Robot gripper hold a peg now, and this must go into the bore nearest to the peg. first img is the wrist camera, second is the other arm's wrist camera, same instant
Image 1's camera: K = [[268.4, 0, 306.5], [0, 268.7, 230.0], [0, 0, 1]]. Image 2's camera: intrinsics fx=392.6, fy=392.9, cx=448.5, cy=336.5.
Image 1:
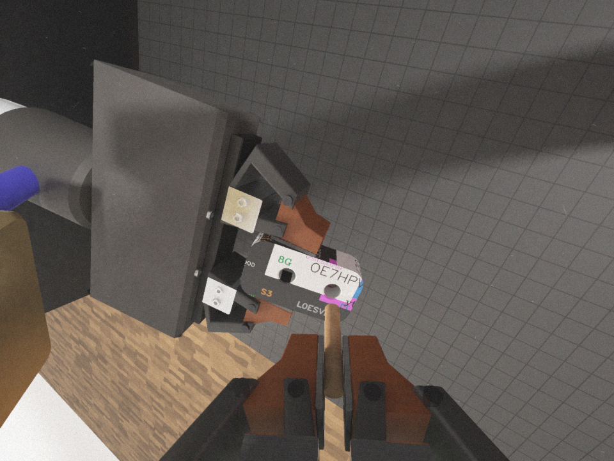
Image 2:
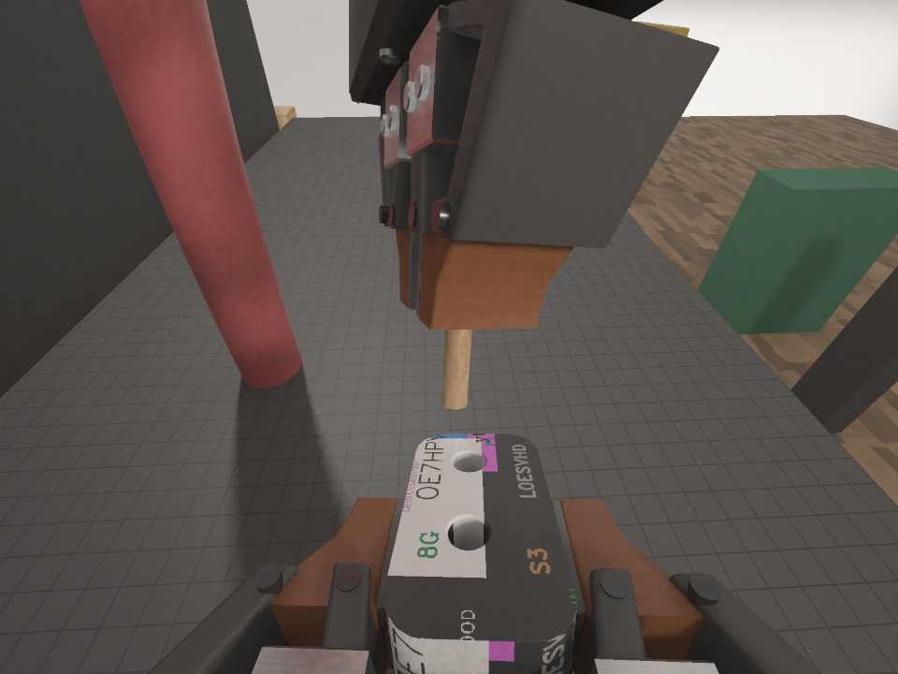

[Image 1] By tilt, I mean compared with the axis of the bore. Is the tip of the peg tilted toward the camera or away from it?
toward
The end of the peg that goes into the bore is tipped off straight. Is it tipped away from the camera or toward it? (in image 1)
toward
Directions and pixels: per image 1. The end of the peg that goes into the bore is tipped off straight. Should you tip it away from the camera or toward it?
away
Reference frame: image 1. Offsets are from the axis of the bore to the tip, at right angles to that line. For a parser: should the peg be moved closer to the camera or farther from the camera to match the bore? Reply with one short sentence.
It should be moved farther from the camera.
